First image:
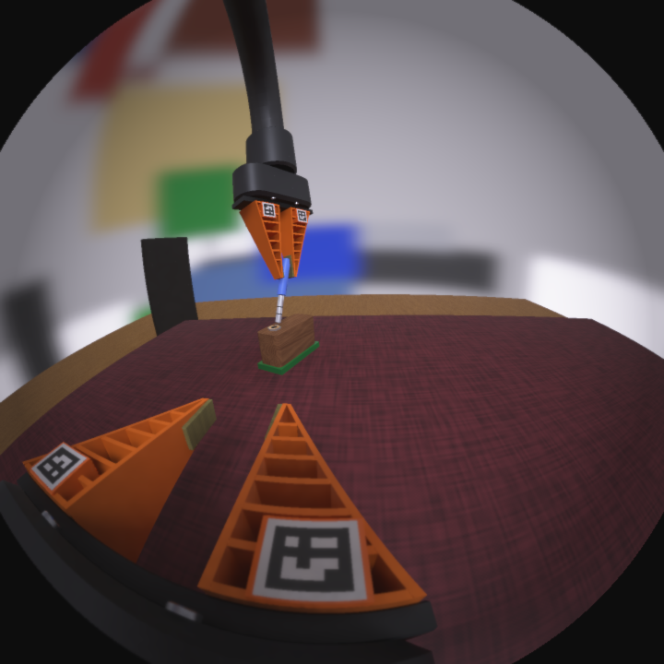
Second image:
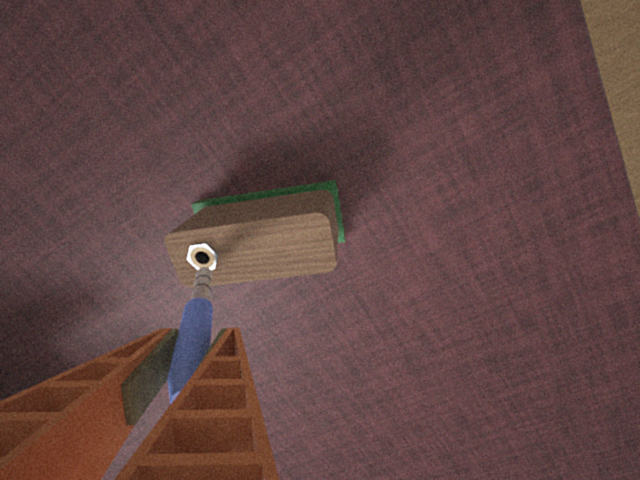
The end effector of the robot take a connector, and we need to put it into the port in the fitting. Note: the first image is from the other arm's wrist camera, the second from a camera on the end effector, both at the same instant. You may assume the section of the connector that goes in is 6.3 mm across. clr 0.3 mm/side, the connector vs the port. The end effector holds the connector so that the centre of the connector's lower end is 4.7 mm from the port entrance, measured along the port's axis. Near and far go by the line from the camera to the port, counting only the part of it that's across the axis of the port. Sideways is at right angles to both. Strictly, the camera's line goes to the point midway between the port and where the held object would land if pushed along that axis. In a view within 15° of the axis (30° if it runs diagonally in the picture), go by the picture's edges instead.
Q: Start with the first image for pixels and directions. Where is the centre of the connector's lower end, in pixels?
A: (278, 322)

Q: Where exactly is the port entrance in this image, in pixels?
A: (274, 327)

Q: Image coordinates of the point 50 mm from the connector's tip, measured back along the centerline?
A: (283, 276)

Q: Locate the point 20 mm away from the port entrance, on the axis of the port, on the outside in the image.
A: (272, 309)

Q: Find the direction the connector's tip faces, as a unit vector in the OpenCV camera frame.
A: [-0.11, 0.99, 0.02]

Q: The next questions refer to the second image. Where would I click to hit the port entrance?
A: (202, 257)

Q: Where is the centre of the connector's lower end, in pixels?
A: (204, 272)

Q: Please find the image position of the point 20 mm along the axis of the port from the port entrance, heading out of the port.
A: (180, 282)

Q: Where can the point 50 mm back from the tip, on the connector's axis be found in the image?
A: (193, 346)

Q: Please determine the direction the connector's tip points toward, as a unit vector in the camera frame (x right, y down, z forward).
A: [-0.29, -0.31, 0.91]

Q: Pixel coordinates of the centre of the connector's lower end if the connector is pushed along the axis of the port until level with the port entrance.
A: (208, 267)

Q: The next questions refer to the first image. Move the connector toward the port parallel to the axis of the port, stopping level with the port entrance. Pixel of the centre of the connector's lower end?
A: (278, 327)

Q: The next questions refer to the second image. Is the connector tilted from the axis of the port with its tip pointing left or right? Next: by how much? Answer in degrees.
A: Left, 12.3 degrees

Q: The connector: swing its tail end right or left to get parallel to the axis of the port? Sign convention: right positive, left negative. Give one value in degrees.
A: -12.3

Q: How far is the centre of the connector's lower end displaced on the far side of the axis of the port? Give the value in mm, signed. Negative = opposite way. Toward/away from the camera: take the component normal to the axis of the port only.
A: 1.8

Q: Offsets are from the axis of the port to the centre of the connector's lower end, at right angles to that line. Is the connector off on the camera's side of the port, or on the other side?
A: the other side

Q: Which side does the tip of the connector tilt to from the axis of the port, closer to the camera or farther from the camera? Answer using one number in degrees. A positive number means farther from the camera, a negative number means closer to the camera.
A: 16.9

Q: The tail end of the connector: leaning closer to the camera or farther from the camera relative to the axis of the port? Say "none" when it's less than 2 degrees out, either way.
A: Closer

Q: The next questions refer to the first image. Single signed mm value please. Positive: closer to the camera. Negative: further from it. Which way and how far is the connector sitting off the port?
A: 2.1
